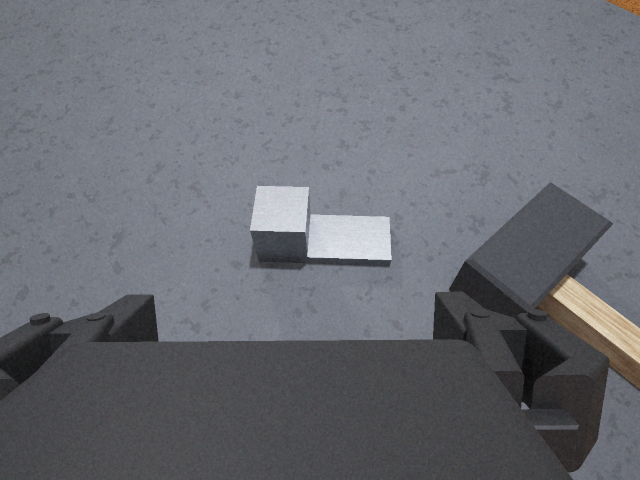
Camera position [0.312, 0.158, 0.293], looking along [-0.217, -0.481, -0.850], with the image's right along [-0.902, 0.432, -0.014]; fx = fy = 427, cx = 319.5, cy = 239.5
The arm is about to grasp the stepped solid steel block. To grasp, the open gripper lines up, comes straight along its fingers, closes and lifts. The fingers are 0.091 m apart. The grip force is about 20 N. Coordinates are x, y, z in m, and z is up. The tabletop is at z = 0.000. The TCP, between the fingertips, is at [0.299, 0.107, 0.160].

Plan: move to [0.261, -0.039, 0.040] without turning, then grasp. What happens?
It's held firmly, and lifts cleanly.

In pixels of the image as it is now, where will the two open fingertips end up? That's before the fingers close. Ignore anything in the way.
[212, 192] and [333, 191]

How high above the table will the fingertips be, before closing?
0.040 m
